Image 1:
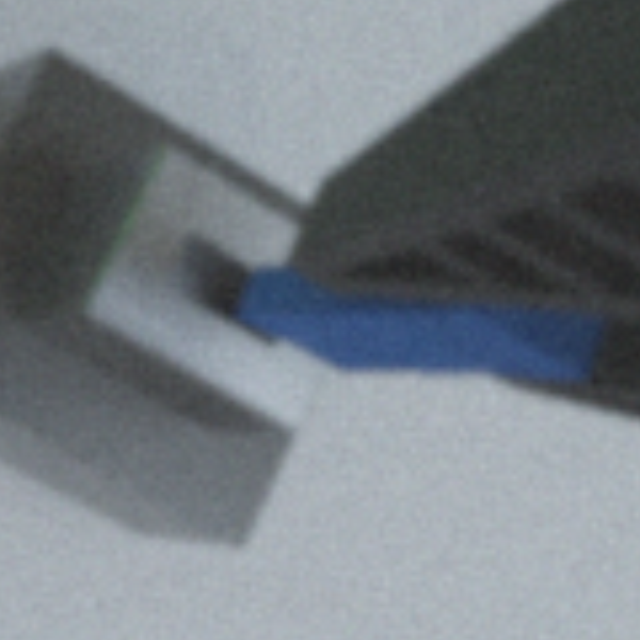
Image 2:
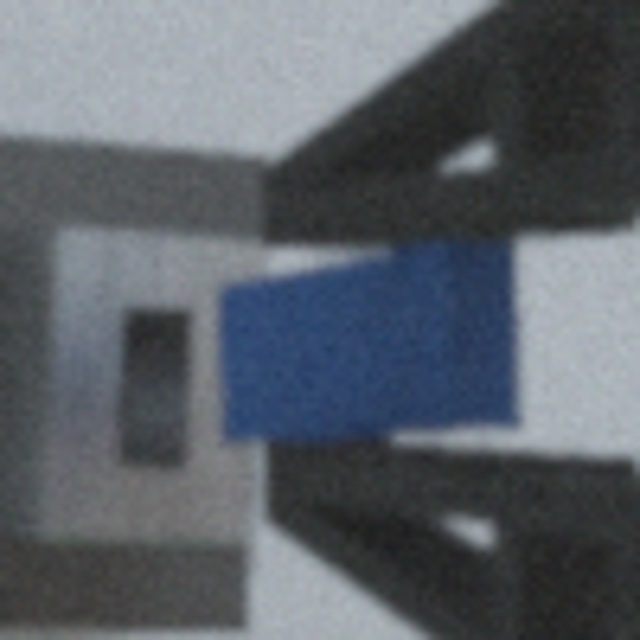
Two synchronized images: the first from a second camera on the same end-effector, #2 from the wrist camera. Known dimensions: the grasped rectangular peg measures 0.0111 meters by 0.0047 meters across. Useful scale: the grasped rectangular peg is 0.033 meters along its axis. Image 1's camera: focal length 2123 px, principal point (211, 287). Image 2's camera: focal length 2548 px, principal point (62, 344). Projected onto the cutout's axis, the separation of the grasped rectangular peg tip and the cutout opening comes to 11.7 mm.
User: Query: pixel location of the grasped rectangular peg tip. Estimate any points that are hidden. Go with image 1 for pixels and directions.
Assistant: (299, 319)
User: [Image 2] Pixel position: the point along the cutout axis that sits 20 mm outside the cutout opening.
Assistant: (266, 391)
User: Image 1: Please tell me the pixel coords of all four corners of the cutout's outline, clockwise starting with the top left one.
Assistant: (190, 229), (299, 295), (274, 350), (163, 285)
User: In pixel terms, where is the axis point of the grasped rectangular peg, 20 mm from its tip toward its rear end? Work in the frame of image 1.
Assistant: (432, 316)
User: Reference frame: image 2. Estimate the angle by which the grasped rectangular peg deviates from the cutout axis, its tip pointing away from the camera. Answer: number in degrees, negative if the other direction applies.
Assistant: 0
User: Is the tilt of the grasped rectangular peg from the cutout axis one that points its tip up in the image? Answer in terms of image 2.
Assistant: no
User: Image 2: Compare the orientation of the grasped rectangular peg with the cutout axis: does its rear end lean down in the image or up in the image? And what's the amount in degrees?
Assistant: 3° up
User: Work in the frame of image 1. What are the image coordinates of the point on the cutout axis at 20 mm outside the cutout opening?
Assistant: (340, 277)
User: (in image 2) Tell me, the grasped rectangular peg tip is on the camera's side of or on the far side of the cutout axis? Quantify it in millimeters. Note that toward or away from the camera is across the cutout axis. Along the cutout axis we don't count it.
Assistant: 2.4 mm to the far side
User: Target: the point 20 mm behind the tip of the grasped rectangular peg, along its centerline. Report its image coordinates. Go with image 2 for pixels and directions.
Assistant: (379, 348)
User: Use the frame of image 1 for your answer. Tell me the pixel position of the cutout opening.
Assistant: (232, 290)
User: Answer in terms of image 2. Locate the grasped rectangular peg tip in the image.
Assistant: (249, 364)
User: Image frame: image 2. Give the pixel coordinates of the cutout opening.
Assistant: (155, 387)
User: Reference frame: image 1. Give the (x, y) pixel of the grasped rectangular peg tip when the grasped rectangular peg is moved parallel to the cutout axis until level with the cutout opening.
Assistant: (239, 324)
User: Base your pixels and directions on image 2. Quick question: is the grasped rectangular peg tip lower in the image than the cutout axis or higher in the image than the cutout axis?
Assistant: higher
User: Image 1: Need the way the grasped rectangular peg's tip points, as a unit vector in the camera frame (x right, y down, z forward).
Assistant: [-0.46, 0.02, 0.89]
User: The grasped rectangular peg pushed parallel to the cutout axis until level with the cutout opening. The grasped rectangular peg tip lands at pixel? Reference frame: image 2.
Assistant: (186, 363)
